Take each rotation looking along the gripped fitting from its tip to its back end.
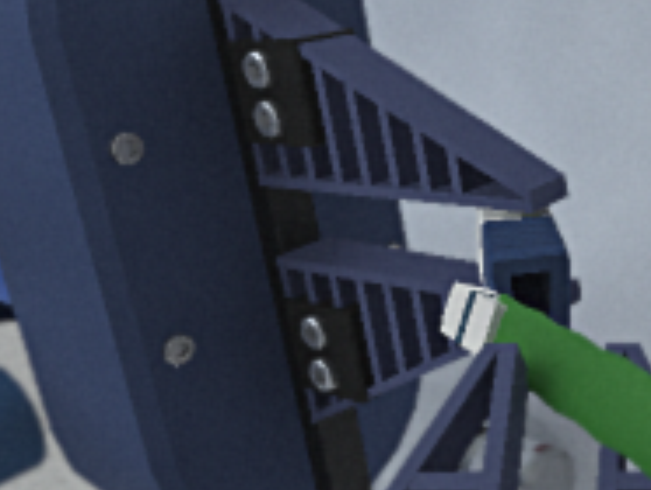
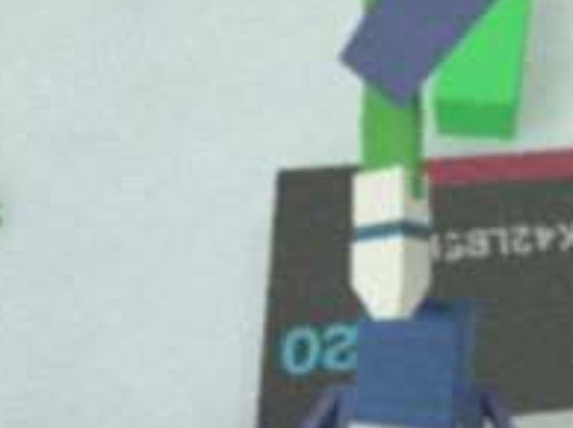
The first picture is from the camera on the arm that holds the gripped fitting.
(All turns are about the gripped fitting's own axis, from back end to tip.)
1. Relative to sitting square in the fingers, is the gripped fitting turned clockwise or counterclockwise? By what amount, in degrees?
22° counterclockwise
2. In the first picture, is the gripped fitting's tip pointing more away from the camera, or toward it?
Away
